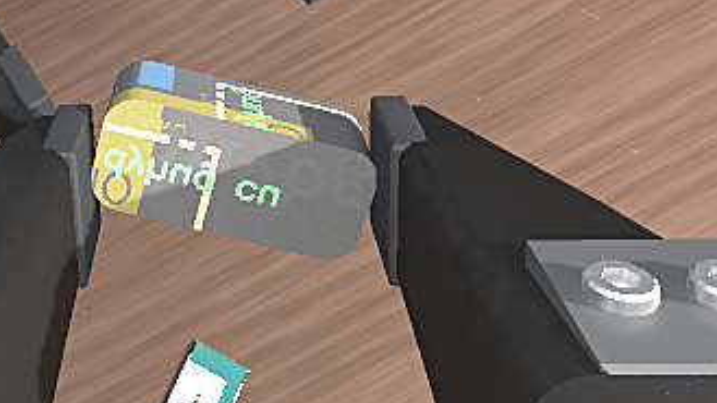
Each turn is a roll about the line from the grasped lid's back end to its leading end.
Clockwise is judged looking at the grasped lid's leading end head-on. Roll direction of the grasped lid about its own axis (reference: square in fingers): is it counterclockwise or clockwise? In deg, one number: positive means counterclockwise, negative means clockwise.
16
